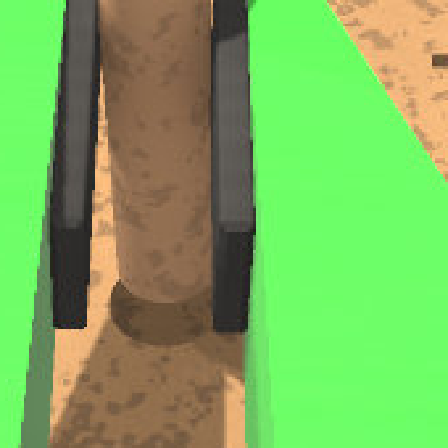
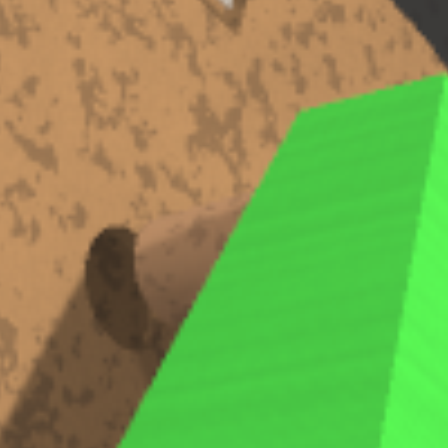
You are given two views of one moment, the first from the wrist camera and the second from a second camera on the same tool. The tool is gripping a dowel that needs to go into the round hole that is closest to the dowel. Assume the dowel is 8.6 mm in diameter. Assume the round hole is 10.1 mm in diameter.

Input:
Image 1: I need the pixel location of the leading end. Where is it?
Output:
(166, 265)

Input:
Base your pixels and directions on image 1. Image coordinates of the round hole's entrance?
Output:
(164, 302)

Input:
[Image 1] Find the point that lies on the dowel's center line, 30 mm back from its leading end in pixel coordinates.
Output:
(153, 2)

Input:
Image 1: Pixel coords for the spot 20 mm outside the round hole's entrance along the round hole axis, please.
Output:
(157, 142)

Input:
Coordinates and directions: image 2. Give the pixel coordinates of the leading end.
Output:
(170, 271)

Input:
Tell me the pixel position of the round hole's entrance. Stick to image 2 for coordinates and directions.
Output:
(127, 288)

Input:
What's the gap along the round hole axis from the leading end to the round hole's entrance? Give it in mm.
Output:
4.2 mm

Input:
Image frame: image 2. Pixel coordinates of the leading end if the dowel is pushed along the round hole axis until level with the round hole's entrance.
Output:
(130, 282)

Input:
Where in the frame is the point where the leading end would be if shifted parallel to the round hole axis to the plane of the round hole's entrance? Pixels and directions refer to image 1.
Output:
(167, 296)

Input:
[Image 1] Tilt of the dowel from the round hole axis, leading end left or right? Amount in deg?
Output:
0°

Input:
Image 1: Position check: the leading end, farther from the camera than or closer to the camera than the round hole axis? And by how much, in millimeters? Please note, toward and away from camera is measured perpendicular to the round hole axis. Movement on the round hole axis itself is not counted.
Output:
farther, 0.7 mm

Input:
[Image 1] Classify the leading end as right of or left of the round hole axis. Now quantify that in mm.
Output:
right, 0.3 mm

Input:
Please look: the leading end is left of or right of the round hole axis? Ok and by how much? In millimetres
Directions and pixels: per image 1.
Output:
right, 0.3 mm
